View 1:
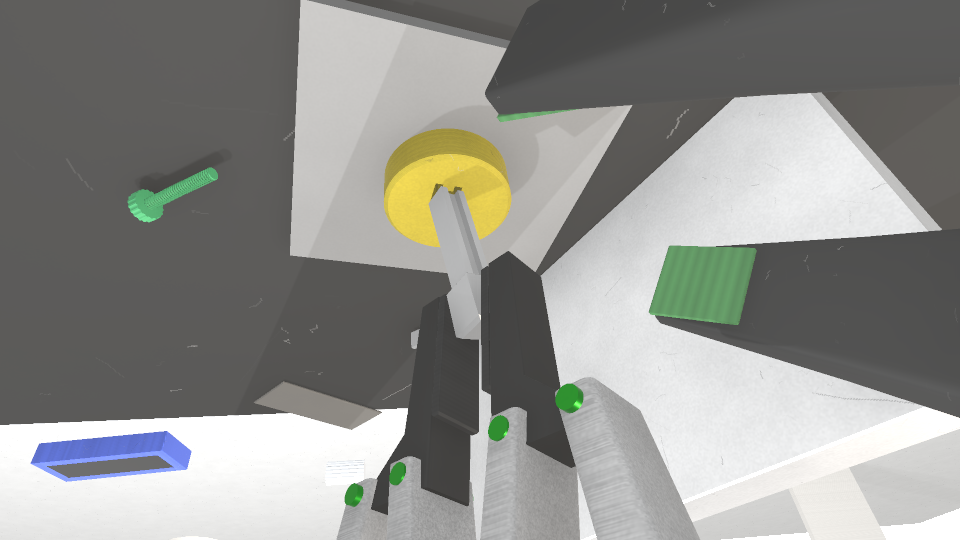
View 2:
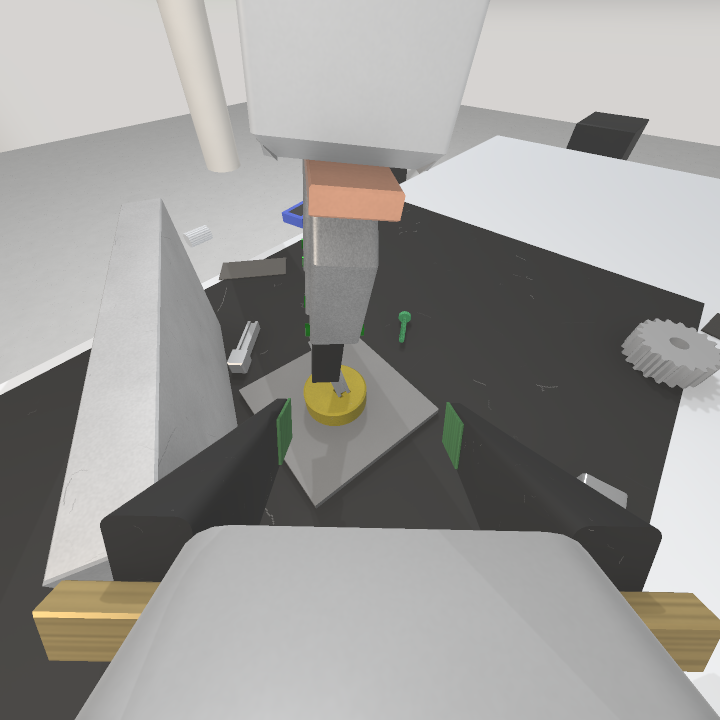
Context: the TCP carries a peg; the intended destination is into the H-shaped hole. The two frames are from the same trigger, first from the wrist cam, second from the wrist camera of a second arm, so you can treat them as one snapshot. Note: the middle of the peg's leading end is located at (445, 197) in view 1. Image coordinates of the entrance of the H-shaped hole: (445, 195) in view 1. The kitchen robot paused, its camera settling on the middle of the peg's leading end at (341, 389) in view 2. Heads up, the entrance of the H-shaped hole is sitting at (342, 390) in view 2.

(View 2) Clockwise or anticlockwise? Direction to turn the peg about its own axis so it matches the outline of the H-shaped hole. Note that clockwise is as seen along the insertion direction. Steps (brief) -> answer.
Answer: Across its tip, its midline runs from (336, 392) to (347, 387)
Matched to the H-shaped hole, that would run from (336, 393) to (346, 385)
So it's rolled about 15° clockwise
Answer: Anticlockwise
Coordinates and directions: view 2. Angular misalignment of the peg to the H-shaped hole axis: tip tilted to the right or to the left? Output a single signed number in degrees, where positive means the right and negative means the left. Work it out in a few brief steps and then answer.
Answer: Tip at (341, 389)
10 mm back along its center line: (337, 380)
If it were straight, that would be at (341, 379)
The difference has a component of 3.3 px to the left
At about 1.77 px/mm, that's 3.3 / 1.77 = 1.9 mm
Its tail end leans asin(1.9 / 10) = 11° that way, so its tip points to the right
Answer: 11
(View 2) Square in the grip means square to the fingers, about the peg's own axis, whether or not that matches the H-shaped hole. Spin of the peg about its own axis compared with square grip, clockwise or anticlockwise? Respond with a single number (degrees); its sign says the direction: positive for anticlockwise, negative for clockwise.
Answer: 15
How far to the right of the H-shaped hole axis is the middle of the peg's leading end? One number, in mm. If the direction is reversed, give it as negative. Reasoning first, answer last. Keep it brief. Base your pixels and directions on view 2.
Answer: Tip at (341, 389), H-shaped hole at (342, 390)
Gap along the axis ≈ 0.9 mm
Pushed straight in, it lands at (342, 390)
Its miss has a component of 0.0 px to the right
Scale that way ≈ 1.69 px/mm
Offset = 0.0 / 1.69 = 0.0 mm
Answer: 0.0
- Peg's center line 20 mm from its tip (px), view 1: (462, 252)
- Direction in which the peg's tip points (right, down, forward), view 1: [-0.26, -0.81, 0.53]
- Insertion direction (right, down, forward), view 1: [-0.09, -0.77, 0.63]
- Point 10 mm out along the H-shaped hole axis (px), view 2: (341, 380)
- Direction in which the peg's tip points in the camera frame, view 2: [0.19, 0.58, 0.79]
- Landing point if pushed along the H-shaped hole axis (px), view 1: (445, 195)
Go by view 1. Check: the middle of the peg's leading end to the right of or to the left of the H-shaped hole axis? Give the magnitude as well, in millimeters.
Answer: 0.0 mm
